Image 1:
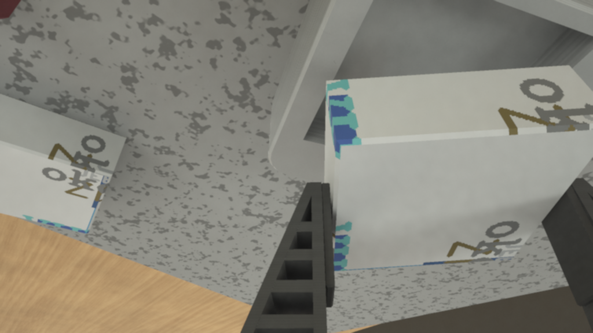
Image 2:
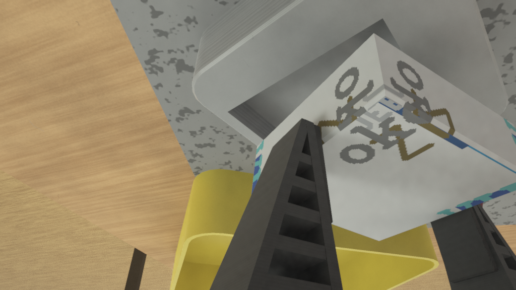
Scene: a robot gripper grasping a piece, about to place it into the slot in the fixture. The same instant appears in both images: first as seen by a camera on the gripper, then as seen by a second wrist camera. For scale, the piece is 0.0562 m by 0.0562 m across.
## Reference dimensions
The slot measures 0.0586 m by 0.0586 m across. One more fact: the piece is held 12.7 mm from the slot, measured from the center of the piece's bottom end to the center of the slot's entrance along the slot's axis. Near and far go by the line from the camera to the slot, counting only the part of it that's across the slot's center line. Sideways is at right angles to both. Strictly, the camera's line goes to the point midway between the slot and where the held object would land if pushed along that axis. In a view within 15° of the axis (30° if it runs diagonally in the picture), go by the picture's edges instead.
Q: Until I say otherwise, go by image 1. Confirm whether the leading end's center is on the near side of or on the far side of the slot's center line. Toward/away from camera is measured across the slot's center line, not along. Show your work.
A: Image 1: leading end at (422, 153), slot at (432, 96)
Image 2: leading end at (373, 134), slot at (339, 119)
Let g be the gap along the axis, d the offset away from image 1's camera, and s the offset to the right in image 1
s ≈ -6.9 mm
In image 1 it looks 14.5 mm out along the axis: 0.71 g + 0.71 d + 0.03 s = 14.5
In image 2 it looks 6.7 mm out along the axis: 0.75 g - 0.59 d - 0.28 s = 6.7
Solving: g = 12.7 mm, d = 8.0 mm
Final answer: far side
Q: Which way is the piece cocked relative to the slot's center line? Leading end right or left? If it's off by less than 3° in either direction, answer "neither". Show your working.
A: Leading end at (422, 153)
20 mm back along its center line: (443, 211)
If it were straight, that would be at (437, 213)
The difference has a component of 6.5 px right
At about 4.15 px/mm, that's 6.5 / 4.15 = 1.6 mm
Its rear end leans asin(1.6 / 20) = 5° that way, so its leading end points left
Final answer: left
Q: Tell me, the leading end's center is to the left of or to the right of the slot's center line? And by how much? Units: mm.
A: left, 6.9 mm
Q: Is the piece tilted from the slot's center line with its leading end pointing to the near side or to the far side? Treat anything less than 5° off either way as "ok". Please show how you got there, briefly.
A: If it were straight, the piece would be seen about 52° from end-on
It's seen about 50° from end-on
Its rear end leans 52 - 50 = 2° to the near side, so its leading end points to the far side
Final answer: ok
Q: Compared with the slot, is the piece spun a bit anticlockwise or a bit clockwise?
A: anticlockwise
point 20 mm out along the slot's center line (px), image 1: (449, 149)
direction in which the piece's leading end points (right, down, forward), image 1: [-0.05, -0.75, 0.66]
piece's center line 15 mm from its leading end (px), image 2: (378, 172)
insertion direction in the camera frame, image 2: [0.01, -0.79, 0.62]
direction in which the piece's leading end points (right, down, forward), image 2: [0.09, -0.80, 0.60]
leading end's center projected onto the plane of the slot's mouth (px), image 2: (365, 106)
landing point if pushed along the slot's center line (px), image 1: (414, 121)
